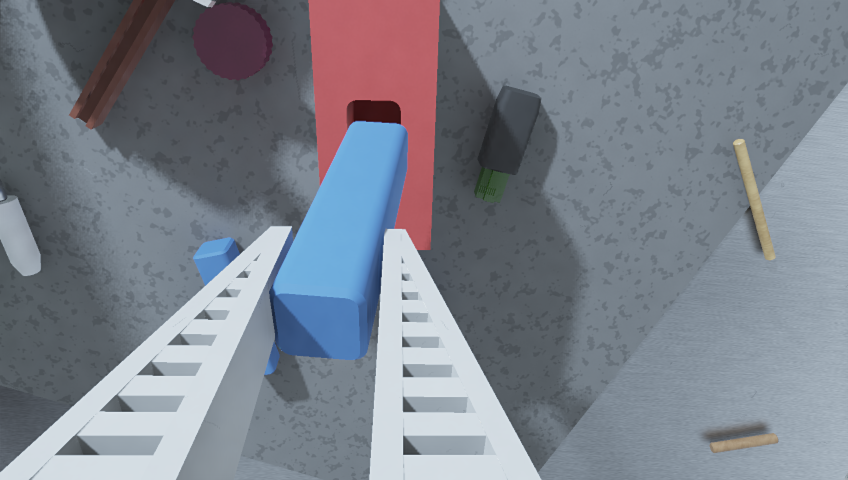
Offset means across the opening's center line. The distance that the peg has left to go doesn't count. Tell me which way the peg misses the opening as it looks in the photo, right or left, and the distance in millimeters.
Right, 2.2 millimeters

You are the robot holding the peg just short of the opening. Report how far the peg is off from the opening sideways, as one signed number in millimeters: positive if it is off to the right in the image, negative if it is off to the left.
+2.2 mm

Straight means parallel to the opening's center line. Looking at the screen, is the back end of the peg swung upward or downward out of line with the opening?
downward

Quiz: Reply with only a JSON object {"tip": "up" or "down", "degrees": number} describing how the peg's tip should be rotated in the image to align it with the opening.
{"tip": "down", "degrees": 7.4}

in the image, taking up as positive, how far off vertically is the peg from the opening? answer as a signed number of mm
-0.8 mm

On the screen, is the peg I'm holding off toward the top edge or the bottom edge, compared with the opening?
bottom

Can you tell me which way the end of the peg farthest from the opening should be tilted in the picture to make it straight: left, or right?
Right

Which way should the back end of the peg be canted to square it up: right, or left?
It should be canted right.
